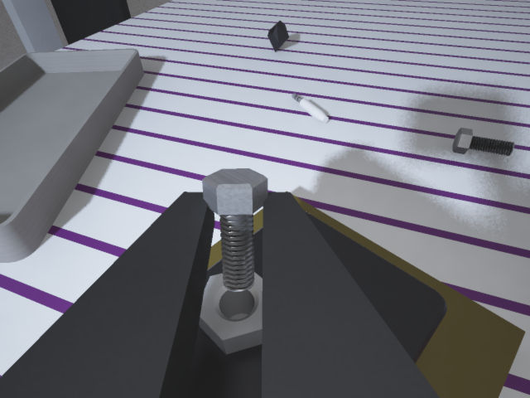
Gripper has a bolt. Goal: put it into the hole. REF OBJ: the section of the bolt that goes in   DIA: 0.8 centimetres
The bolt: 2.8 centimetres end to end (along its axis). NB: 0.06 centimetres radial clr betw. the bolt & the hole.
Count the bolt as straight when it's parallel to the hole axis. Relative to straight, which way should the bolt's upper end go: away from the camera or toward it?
Its upper end should go toward the camera.
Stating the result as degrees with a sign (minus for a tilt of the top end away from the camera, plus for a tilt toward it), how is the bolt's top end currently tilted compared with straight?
-20°
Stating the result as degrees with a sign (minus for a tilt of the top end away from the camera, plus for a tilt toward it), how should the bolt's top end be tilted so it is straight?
+20°
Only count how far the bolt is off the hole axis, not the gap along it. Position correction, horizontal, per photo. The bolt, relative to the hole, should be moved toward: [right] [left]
Left
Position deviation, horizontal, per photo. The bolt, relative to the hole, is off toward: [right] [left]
Right
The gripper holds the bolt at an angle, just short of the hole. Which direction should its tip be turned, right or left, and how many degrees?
Right, 5 degrees
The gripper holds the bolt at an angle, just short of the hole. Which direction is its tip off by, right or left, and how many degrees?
Left, 5 degrees
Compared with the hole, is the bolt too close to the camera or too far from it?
Too far
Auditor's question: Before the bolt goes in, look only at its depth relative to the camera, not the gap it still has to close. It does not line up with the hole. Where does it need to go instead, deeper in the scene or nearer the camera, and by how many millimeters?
Nearer the camera, 2 mm
